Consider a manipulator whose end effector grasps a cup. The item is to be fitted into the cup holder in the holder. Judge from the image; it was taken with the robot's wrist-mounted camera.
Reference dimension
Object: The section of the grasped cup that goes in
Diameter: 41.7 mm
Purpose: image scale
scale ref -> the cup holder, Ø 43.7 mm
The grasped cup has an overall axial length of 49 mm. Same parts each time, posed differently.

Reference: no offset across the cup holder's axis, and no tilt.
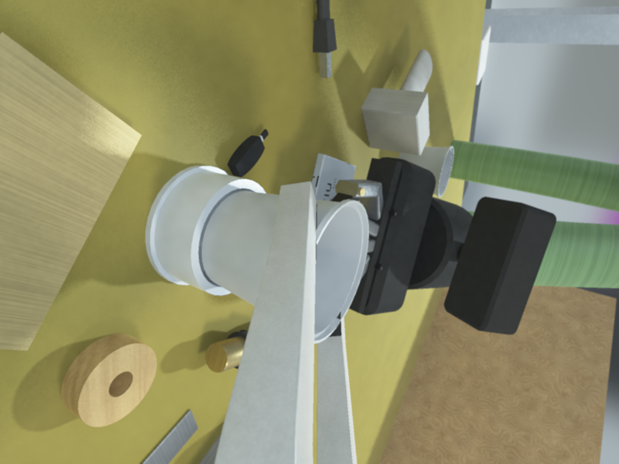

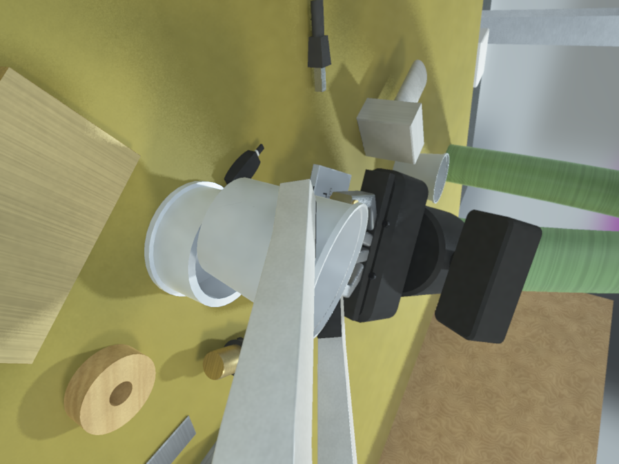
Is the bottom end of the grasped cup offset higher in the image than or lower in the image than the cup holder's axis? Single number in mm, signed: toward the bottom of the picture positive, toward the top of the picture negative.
-10.2
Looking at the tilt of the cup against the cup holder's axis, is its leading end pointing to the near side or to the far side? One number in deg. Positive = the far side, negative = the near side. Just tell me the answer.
-10
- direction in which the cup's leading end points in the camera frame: [-0.88, -0.36, 0.31]

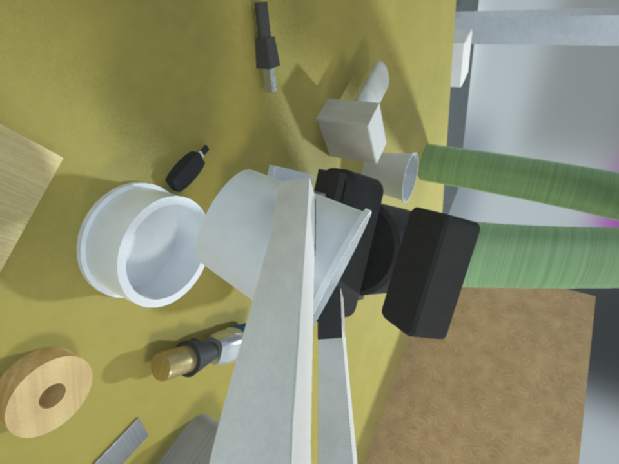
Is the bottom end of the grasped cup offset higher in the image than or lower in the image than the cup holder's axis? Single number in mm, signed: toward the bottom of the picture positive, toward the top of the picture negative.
-21.6
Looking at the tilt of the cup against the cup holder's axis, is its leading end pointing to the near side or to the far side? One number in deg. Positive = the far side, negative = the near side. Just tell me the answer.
-18
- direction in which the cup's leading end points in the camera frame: [-0.87, -0.46, 0.17]

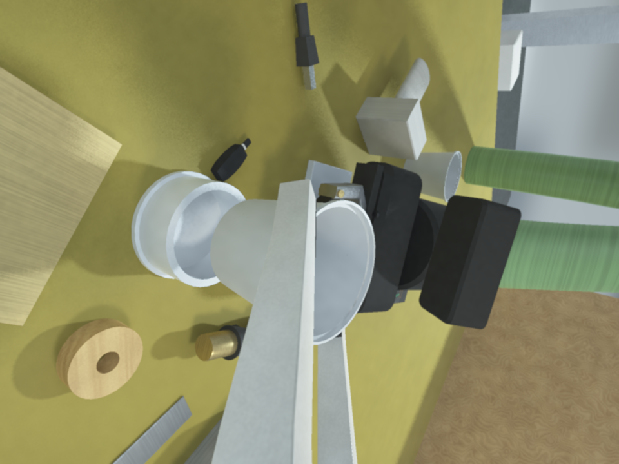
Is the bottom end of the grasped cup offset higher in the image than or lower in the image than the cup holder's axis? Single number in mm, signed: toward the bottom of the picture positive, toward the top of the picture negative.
-1.1
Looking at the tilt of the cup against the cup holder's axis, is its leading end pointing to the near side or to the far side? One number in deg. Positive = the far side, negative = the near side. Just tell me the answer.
+6
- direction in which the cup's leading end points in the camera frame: [-0.75, -0.19, 0.64]

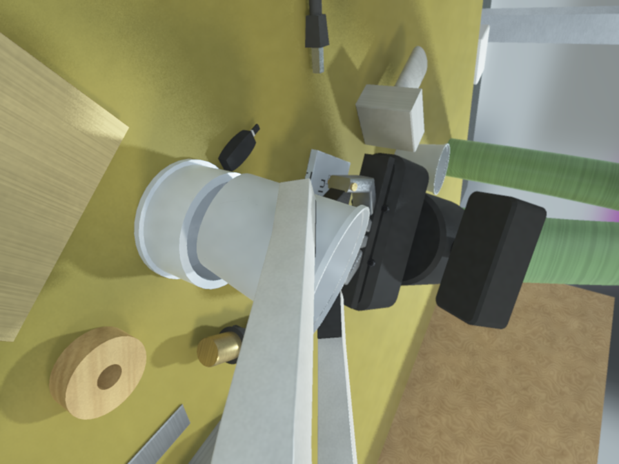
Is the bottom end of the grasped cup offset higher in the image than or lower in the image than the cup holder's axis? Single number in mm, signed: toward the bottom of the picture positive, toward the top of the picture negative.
-4.8
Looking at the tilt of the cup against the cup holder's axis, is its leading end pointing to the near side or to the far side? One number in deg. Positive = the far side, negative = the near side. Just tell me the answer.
-12
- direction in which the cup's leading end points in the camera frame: [-0.87, -0.41, 0.27]

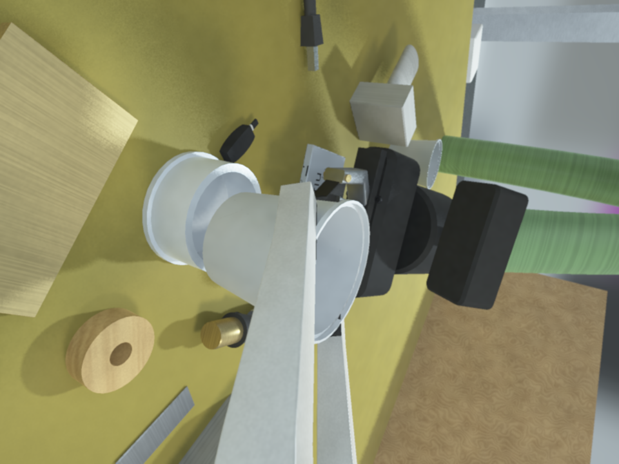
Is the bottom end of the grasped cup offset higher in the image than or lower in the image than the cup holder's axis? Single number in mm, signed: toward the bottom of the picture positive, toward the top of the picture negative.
+7.2
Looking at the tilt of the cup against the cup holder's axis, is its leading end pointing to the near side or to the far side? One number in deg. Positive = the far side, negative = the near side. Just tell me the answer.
+2
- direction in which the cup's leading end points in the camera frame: [-0.84, -0.24, 0.48]

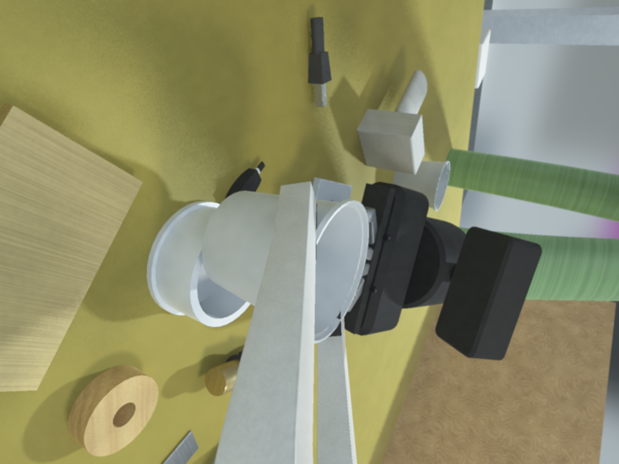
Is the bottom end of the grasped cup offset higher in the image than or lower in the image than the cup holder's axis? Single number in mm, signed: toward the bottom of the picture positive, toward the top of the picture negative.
-14.1
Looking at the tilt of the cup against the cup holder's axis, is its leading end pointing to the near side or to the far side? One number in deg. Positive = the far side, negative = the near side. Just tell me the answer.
0
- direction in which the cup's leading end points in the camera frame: [-0.85, -0.25, 0.46]
